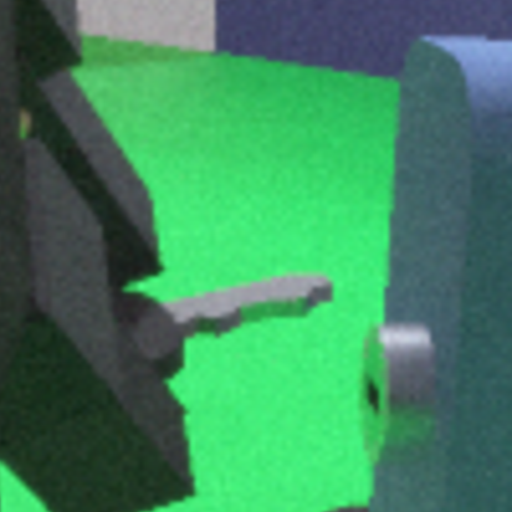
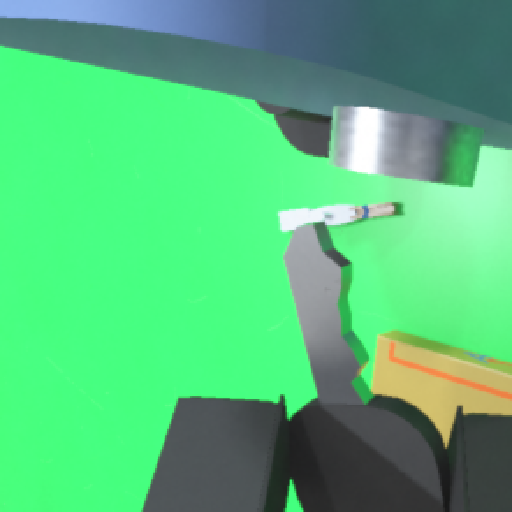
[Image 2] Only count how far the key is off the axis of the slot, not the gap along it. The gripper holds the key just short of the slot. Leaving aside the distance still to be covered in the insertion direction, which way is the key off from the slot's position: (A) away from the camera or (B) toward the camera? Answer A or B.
B

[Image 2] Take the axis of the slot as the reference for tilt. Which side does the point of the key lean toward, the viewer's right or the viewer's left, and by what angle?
The viewer's left, 18°

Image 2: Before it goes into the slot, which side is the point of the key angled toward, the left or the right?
It's angled toward the left.

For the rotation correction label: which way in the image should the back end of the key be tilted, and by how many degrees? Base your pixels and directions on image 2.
Left, 18°

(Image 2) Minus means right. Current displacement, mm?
10 mm
